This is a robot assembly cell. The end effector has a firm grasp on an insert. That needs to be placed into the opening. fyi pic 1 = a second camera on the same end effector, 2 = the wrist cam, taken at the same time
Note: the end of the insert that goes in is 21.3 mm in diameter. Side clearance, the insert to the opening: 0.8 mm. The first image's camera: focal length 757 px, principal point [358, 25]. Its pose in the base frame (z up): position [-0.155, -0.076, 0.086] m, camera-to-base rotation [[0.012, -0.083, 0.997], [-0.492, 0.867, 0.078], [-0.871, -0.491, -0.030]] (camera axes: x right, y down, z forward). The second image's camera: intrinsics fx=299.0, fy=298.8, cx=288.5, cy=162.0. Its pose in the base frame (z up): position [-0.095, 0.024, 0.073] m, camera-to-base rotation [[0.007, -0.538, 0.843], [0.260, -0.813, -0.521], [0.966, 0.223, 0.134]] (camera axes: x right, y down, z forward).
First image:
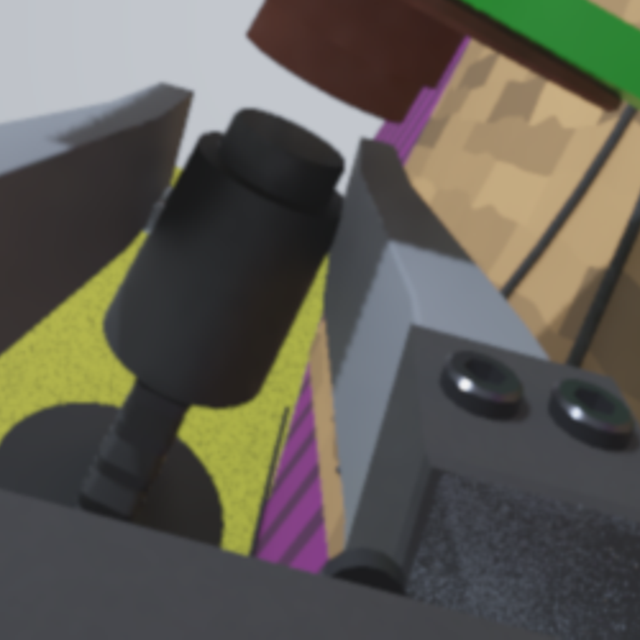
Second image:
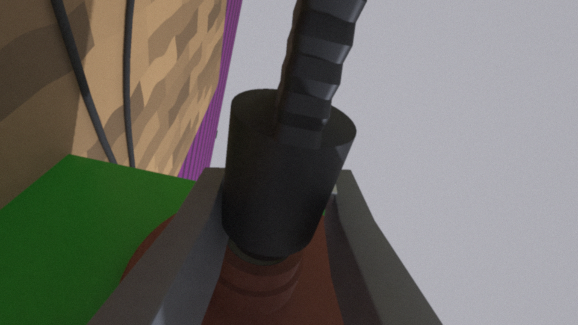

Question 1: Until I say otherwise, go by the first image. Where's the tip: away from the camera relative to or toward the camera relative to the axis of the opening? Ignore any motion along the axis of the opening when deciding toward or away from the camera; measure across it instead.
toward
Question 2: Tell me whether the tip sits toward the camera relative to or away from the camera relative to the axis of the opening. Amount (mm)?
toward, 8.7 mm
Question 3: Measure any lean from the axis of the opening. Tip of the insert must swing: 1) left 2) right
2
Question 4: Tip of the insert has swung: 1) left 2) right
1
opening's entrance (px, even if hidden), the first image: [325, 76]
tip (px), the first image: [293, 136]
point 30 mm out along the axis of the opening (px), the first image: [245, 217]
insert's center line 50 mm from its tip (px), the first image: [165, 386]
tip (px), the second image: [264, 234]
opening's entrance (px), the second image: [260, 236]
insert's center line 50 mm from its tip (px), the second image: [303, 79]
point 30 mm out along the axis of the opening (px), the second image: [281, 168]
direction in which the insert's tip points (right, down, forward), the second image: [-0.22, 0.82, 0.53]
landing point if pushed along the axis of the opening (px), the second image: [258, 255]
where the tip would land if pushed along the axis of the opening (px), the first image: [322, 83]
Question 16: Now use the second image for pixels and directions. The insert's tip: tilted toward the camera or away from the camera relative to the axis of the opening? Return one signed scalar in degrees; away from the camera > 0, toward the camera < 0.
1
